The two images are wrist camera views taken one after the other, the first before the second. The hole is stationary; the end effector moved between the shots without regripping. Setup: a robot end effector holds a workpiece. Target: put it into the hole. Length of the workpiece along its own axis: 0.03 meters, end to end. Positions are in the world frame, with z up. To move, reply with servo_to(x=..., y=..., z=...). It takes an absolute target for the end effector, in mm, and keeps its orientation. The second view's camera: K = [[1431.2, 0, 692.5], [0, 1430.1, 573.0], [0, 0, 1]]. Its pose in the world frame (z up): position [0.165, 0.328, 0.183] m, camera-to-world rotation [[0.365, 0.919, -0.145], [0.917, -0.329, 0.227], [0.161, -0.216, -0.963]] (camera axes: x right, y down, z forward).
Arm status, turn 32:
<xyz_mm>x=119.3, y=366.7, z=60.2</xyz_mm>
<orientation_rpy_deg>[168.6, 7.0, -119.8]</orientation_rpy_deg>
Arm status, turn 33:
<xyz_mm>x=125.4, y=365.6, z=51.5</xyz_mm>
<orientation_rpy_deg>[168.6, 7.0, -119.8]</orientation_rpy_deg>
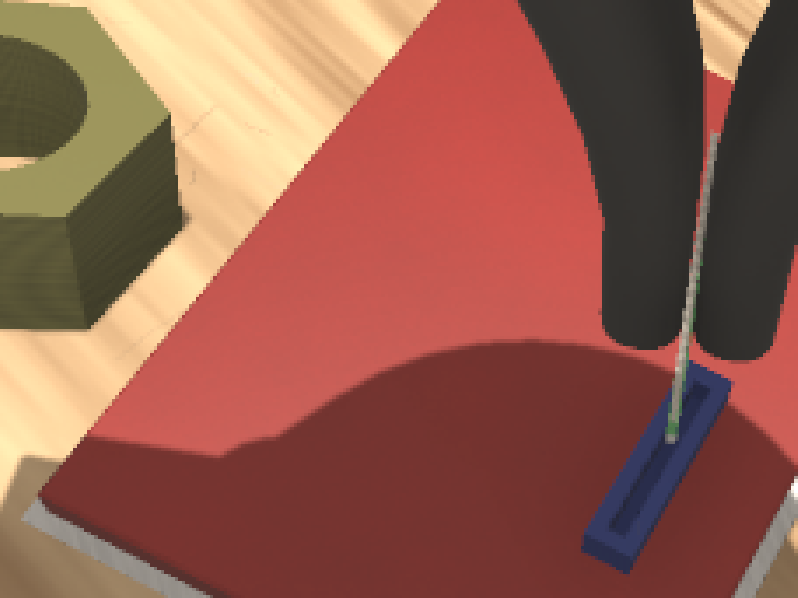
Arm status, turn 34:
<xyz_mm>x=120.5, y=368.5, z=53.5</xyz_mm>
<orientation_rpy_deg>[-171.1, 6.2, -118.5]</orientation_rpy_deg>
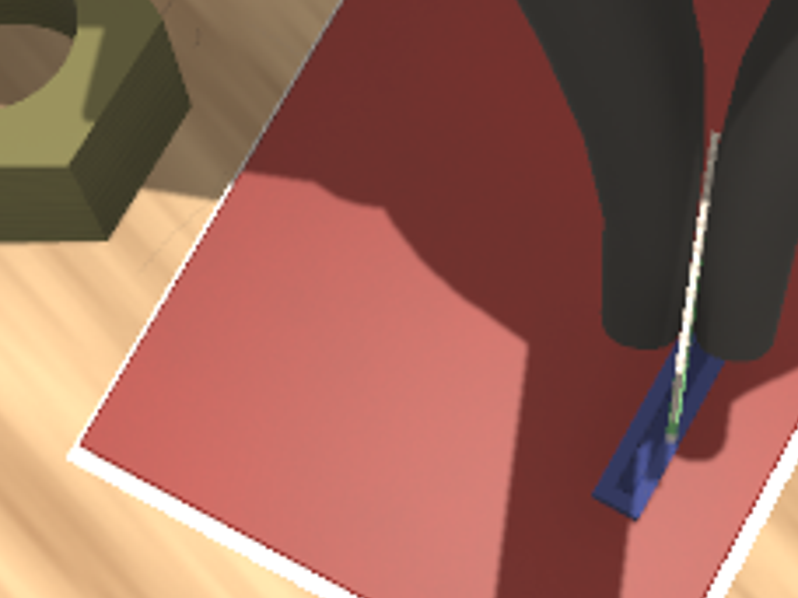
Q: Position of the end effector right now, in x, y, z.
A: x=120.5, y=368.5, z=53.5

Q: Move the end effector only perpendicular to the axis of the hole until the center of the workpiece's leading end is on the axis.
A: servo_to(x=123.6, y=366.8, z=52.9)

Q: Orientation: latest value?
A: [-171.1, 6.2, -118.5]
